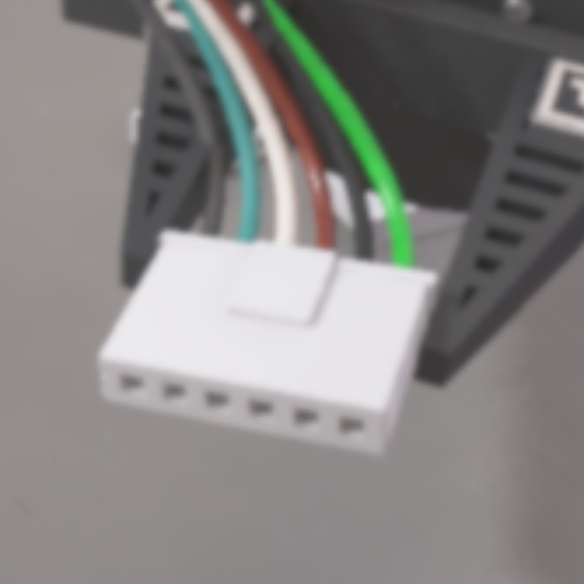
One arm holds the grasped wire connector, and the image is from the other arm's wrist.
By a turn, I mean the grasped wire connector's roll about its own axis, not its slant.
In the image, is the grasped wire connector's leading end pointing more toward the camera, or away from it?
Toward

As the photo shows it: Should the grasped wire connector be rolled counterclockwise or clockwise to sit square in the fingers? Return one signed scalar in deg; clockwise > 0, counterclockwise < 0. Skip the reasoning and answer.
7
